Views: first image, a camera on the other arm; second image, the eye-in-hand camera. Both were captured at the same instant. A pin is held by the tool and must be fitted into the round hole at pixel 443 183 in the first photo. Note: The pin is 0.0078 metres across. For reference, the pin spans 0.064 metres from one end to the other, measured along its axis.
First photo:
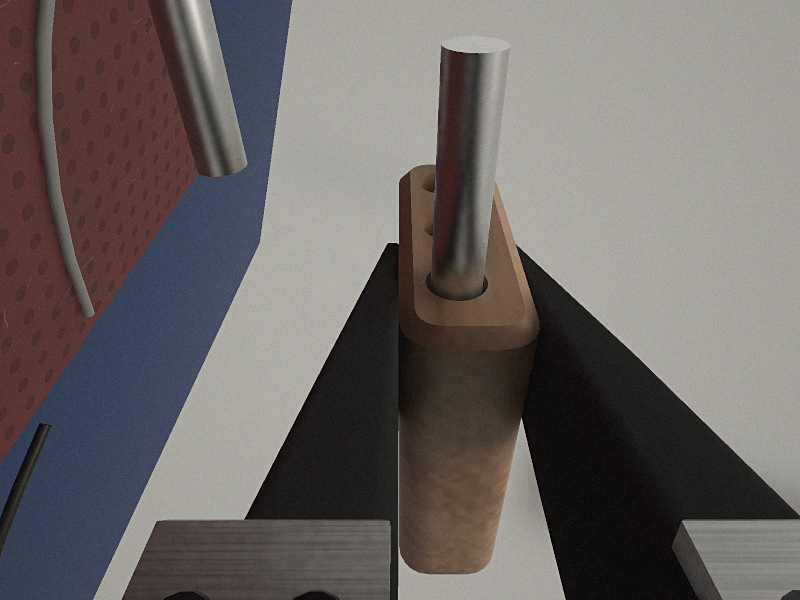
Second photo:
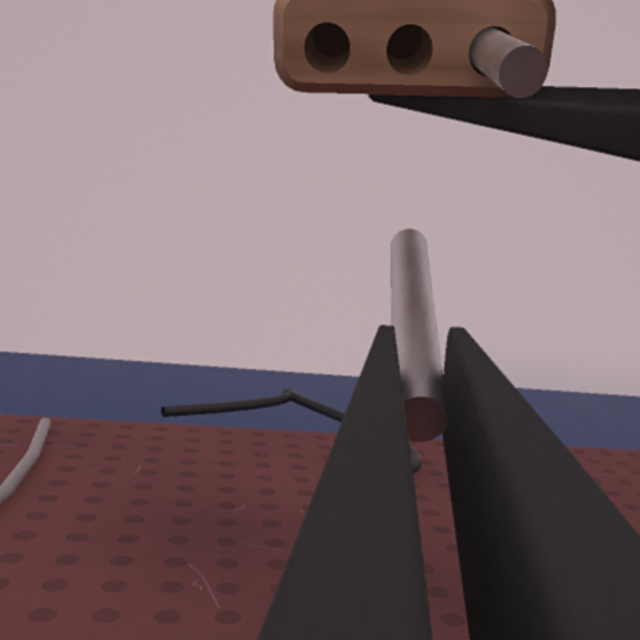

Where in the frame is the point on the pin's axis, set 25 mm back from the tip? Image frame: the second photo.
[412, 297]
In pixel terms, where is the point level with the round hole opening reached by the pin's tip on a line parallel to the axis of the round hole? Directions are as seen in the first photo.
[236, 230]
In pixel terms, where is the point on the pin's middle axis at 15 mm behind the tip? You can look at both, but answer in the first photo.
[196, 66]
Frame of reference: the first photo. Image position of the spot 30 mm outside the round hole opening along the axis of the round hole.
[451, 15]
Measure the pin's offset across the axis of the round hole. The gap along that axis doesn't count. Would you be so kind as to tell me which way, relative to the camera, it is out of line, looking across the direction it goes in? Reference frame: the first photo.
Toward the camera
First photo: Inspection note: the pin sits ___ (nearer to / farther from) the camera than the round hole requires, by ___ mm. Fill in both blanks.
Nearer to, 14 mm
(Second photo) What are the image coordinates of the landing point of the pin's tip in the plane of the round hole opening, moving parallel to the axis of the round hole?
[405, 229]
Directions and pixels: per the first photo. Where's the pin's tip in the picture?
[222, 166]
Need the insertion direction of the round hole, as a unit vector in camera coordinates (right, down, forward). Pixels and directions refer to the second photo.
[0.02, -0.51, 0.86]
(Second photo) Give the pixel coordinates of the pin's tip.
[408, 246]
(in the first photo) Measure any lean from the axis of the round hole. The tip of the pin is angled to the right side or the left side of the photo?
It is angled to the right side.
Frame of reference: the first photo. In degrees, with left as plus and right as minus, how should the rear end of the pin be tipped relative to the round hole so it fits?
-3°
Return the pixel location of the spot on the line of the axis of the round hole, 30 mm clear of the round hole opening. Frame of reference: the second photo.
[319, 65]
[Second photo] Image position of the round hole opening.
[327, 48]
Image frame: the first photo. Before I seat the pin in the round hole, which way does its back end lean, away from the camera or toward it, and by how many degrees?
Away from the camera, by 2 degrees.
